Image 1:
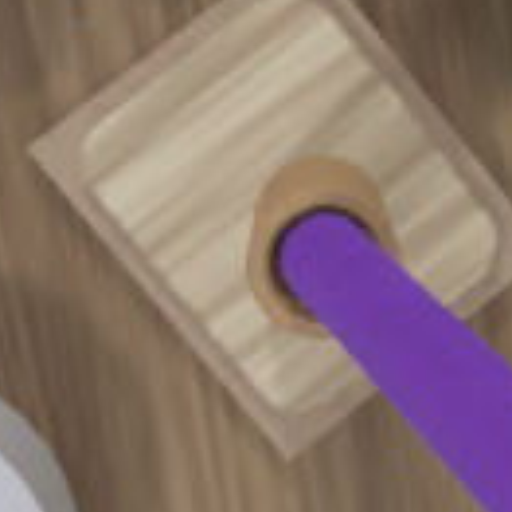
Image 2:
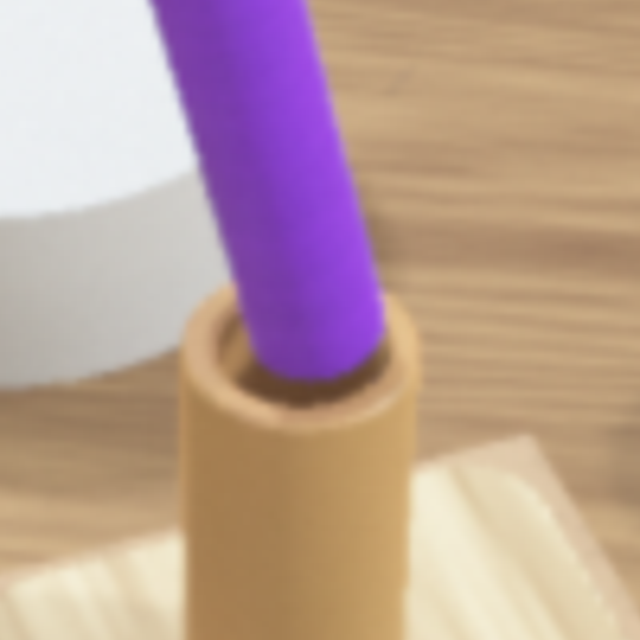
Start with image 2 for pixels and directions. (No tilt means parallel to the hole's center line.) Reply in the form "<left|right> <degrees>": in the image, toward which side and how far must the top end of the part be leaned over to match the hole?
right 10

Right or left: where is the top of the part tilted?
left

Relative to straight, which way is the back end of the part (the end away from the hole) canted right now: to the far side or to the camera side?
Camera side

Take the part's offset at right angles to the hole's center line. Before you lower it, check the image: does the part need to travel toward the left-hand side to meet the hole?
Yes

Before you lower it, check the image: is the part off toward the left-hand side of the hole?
No

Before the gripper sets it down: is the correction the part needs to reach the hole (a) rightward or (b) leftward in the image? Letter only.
b
